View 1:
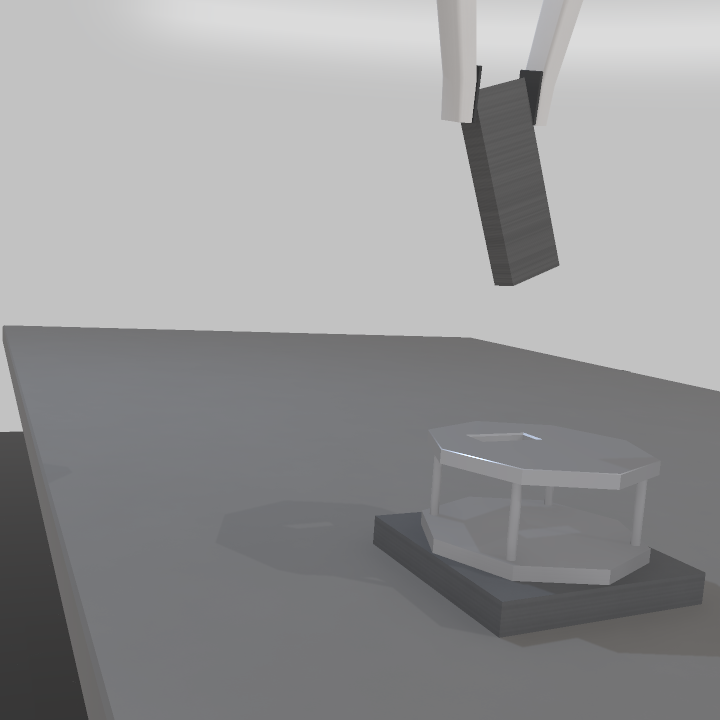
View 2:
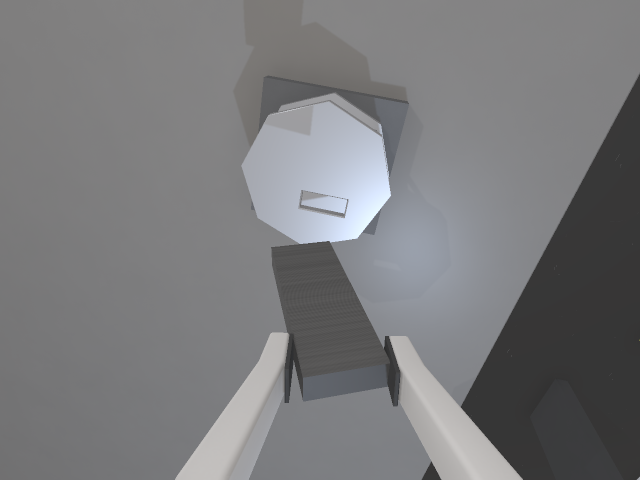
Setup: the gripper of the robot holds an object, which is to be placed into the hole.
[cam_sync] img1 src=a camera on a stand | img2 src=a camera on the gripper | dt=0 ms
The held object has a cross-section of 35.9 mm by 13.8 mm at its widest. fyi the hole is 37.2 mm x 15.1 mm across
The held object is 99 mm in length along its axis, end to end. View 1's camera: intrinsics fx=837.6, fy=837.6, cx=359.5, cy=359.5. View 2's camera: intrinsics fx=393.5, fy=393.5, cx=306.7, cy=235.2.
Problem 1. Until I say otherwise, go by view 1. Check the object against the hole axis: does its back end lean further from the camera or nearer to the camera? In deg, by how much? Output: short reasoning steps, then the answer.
If it were straight, the object would be seen about 90° from end-on
It's seen about 77° from end-on
Its back end leans 90 - 77 = 13° nearer to the camera, so its leading end points further from the camera
Answer: 13 degrees nearer
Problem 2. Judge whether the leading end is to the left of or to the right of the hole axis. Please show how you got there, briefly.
Leading end at (527, 275), hole at (504, 437)
Gap along the axis ≈ 88.4 mm
Pushed straight in, it lands at (512, 437)
Its miss has a component of 8.5 px to the right
Scale that way ≈ 1.86 px/mm
Offset = 8.5 / 1.86 = 4.6 mm
Answer: right
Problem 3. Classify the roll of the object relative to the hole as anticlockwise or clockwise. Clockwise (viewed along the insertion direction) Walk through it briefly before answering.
Across its leading end, its midline runs from (503, 285) to (549, 265)
Matched to the hole, that would run from (500, 285) to (553, 265)
So it's rolled about 9° anticlockwise
Answer: anticlockwise
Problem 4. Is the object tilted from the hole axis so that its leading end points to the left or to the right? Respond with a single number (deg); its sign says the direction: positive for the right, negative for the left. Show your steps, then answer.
Leading end at (527, 275)
50 mm back along its center line: (509, 182)
If it were straight, that would be at (536, 180)
The difference has a component of 26.5 px to the left
At about 1.94 px/mm, that's 26.5 / 1.94 = 13.7 mm
Its back end leans asin(13.7 / 50) = 16° that way, so its leading end points to the right
Answer: 16
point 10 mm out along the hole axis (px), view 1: (505, 419)
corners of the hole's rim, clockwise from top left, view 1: (467, 435), (523, 433), (539, 439), (483, 441)
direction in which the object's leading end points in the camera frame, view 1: [0.24, 0.93, 0.27]
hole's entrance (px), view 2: (323, 204)
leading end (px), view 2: (300, 253)
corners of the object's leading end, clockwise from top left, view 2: (271, 247), (329, 240), (328, 259), (272, 266)
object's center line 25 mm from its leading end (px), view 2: (309, 276)
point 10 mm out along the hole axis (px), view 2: (321, 208)
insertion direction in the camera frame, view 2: [0.15, -0.44, 0.88]
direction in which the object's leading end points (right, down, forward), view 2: [-0.20, -0.48, 0.85]
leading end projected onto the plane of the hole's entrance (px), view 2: (318, 201)
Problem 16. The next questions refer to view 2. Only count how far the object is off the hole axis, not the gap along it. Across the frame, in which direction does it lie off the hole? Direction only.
left
